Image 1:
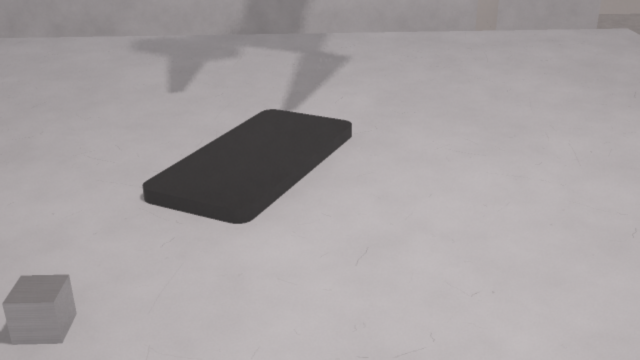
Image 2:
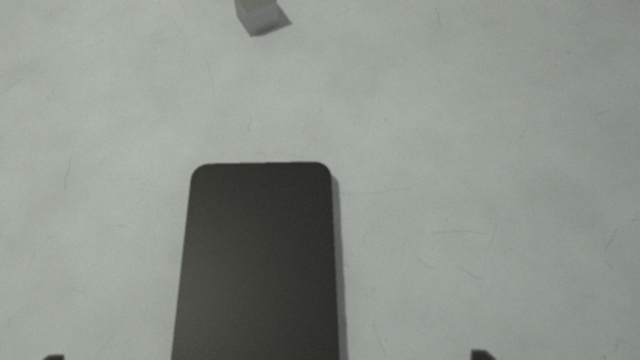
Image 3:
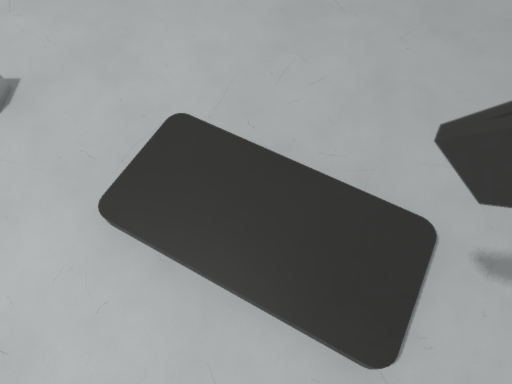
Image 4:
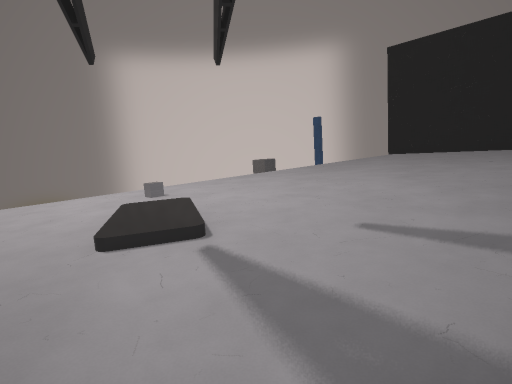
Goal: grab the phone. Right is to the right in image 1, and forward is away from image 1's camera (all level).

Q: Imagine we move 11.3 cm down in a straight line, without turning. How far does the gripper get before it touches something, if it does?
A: All the way
